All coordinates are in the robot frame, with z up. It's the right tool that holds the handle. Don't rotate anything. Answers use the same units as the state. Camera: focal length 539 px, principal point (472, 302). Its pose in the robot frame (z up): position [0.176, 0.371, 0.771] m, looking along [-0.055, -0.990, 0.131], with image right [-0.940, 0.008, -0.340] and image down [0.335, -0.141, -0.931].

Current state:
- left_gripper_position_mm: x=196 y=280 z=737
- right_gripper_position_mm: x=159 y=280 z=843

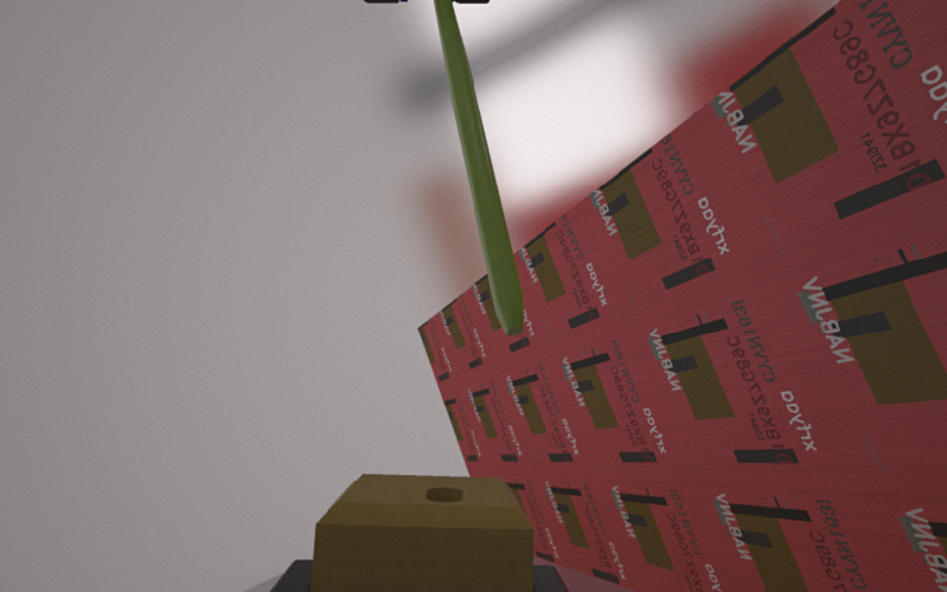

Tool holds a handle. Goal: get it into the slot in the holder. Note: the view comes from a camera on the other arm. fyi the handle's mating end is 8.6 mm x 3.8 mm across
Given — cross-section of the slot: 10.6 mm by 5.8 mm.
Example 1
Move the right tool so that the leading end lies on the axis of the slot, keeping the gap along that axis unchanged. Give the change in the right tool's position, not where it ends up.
x=9 y=-10 z=4
